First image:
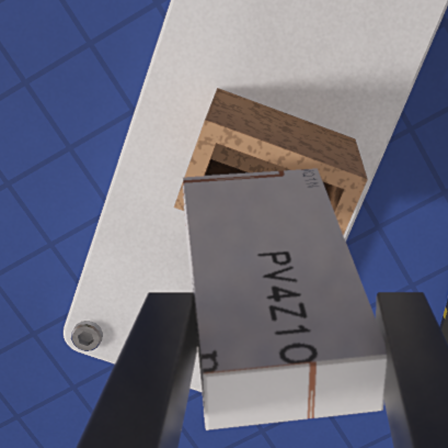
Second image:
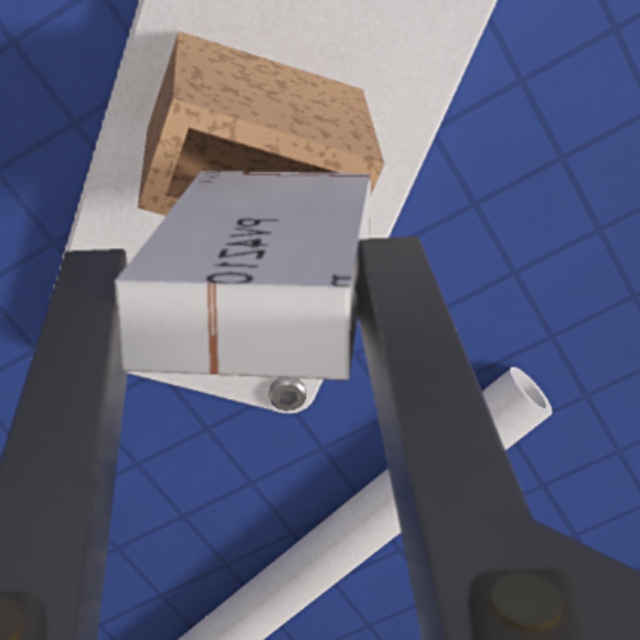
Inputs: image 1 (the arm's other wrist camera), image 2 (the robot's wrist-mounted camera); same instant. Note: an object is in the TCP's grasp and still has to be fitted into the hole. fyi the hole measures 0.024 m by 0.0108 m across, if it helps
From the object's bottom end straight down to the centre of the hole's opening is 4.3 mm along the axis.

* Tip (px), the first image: (250, 195)
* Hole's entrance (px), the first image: (270, 193)
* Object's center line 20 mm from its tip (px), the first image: (266, 265)
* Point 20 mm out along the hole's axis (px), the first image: (267, 235)
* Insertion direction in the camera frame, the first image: [0.00, -0.31, 0.95]
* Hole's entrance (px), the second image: (260, 186)
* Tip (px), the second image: (285, 206)
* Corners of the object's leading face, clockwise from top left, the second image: (201, 170), (370, 172), (369, 241), (203, 238)
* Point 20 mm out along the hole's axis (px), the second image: (265, 259)
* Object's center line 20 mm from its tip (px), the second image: (266, 250)
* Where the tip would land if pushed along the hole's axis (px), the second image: (283, 191)
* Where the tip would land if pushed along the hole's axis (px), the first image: (251, 188)
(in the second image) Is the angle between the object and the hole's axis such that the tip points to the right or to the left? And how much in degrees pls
8 degrees right
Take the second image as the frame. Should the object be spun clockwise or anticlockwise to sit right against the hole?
clockwise
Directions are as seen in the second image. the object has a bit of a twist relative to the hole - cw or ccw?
ccw
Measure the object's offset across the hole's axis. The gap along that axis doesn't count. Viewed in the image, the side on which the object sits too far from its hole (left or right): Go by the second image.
Right
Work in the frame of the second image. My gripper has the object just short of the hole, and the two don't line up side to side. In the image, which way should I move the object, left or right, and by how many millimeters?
Left, 3.2 mm
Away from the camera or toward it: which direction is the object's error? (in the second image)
Away from the camera.
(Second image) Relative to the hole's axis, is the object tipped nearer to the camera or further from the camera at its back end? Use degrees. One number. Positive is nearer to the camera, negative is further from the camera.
13
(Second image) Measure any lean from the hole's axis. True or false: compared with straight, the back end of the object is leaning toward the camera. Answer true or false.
true
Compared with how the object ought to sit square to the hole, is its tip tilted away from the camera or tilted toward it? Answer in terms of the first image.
Toward it
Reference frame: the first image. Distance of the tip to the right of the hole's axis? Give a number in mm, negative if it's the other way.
-3.3
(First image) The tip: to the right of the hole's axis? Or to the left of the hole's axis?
Left
